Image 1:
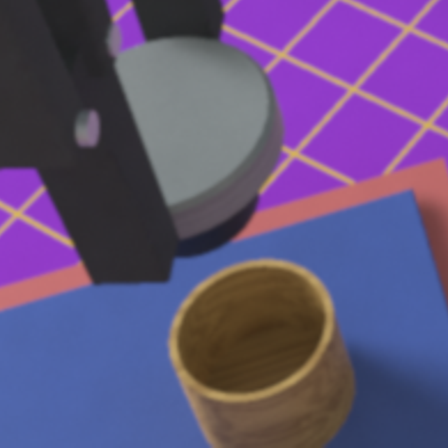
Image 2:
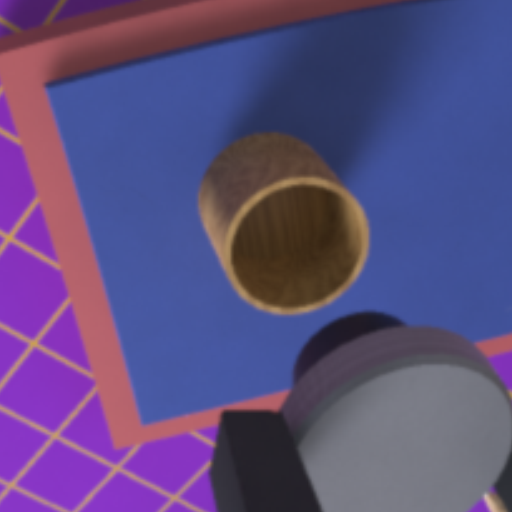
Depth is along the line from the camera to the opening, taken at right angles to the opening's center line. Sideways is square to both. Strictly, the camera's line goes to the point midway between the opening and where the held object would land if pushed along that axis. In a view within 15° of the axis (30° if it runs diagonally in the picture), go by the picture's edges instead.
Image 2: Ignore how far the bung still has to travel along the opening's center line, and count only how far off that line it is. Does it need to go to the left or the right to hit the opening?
right
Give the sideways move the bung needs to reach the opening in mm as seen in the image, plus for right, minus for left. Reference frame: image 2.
+1.9 mm
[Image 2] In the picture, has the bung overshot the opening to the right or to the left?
It has overshot to the left.
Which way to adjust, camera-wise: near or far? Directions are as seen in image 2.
Near.
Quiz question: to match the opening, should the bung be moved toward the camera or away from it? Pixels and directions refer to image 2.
Toward it
